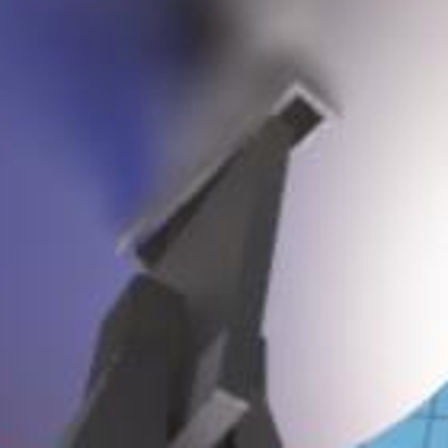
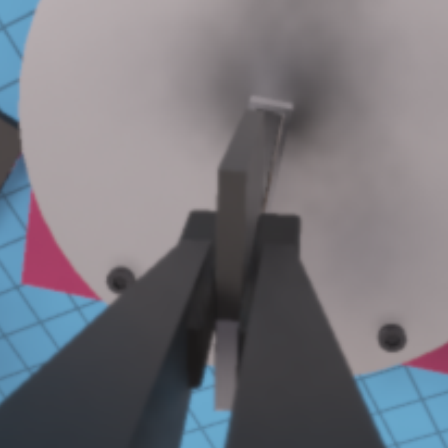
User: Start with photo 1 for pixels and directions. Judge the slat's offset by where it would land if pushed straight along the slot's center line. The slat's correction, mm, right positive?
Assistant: 1 mm
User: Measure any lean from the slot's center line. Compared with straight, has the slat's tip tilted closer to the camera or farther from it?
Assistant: Closer to the camera.
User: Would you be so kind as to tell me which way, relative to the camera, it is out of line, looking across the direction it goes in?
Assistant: Away from the camera
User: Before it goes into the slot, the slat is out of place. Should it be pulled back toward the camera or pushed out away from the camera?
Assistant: Pulled back
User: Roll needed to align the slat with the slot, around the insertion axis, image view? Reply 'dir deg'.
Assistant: cw 10
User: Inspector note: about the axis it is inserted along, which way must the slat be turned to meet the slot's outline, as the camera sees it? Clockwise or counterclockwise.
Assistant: clockwise
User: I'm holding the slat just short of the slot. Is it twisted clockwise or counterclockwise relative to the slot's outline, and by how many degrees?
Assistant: Counterclockwise, 10 degrees.
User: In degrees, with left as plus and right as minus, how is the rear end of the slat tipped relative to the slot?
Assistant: +2°
